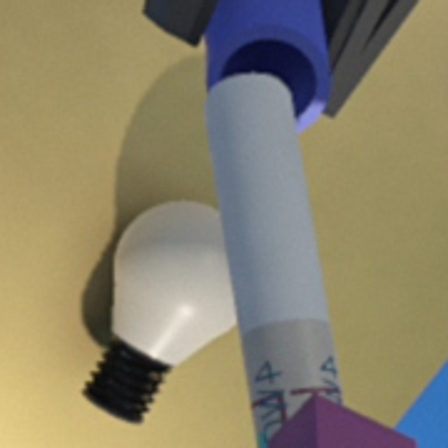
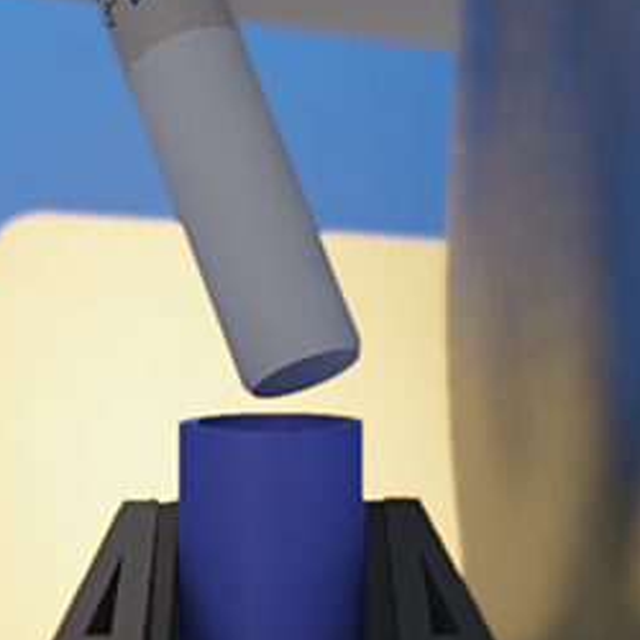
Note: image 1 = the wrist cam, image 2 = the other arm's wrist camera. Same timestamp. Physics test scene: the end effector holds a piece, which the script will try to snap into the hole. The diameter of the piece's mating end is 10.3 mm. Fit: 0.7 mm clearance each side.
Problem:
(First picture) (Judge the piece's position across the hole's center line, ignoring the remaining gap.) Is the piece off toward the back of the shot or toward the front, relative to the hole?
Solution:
Toward the front
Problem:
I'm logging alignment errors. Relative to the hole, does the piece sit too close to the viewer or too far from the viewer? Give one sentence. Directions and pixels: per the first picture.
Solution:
It sits too close to the viewer.
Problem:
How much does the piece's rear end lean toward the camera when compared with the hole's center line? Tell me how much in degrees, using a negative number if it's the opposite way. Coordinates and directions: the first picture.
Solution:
-29
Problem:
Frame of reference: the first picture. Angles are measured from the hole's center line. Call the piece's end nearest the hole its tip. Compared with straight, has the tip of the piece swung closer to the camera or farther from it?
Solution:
closer
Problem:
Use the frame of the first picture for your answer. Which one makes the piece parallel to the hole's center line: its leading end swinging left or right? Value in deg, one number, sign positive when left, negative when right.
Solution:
-5
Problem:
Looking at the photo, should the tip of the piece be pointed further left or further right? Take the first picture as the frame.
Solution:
It should be pointed further right.
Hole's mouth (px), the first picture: [268, 84]
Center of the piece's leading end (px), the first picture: [245, 95]
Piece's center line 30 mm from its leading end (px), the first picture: [286, 342]
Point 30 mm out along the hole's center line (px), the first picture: [283, 250]
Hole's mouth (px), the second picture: [270, 421]
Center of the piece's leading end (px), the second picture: [306, 375]
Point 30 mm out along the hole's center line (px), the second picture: [267, 32]
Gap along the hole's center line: 4 mm
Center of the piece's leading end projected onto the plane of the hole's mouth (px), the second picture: [306, 419]
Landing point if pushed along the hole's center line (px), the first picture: [244, 78]
